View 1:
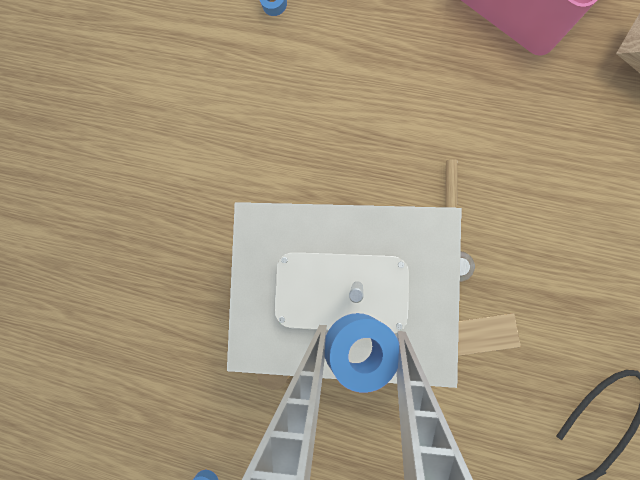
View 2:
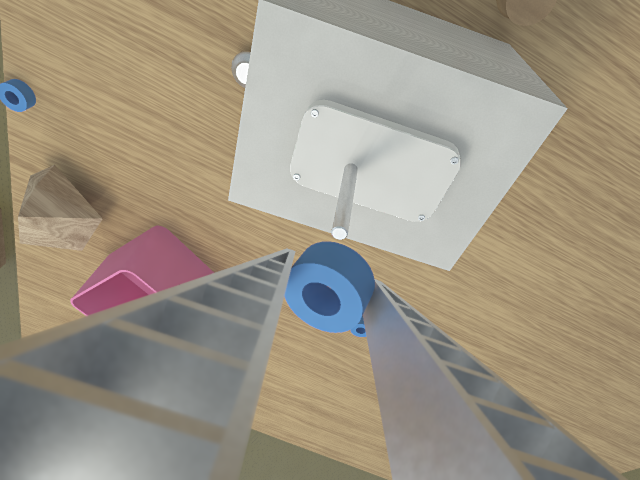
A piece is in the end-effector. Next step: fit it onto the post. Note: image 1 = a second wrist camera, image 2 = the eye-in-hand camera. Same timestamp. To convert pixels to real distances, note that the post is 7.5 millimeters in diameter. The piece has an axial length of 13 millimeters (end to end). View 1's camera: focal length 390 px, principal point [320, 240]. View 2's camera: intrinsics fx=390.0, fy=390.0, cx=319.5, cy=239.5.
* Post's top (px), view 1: [356, 295]
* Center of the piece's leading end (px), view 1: [356, 346]
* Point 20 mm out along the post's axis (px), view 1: [355, 300]
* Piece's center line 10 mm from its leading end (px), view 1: [363, 353]
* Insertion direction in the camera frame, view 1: [0.11, 0.04, 0.99]
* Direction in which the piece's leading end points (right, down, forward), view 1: [-0.17, 0.01, 0.98]
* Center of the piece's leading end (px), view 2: [336, 275]
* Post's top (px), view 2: [339, 233]
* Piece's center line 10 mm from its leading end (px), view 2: [324, 293]
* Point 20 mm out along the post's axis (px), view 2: [333, 264]
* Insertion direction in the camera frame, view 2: [0.15, -0.63, 0.76]
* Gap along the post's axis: 41.9 mm
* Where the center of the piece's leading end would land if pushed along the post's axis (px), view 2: [348, 204]
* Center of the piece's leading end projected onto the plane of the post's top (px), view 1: [357, 327]

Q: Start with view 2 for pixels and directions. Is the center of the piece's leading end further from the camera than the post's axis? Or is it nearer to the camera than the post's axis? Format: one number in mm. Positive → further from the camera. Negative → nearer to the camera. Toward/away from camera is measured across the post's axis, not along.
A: -16.0

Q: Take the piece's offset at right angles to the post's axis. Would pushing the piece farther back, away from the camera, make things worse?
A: No

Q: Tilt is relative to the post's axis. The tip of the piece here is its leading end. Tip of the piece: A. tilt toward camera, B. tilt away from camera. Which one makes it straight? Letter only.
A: A

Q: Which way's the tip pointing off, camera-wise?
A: Away from the camera.

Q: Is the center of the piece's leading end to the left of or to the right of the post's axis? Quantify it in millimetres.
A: Right, 1.6 mm

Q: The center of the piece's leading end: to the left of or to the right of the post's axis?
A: Right

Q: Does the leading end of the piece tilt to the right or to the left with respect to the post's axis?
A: Right

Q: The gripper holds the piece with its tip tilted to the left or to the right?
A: The tip is tilted to the right.

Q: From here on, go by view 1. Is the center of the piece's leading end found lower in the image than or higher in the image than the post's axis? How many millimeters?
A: Lower, 16.0 mm

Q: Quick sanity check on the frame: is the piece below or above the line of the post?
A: Below
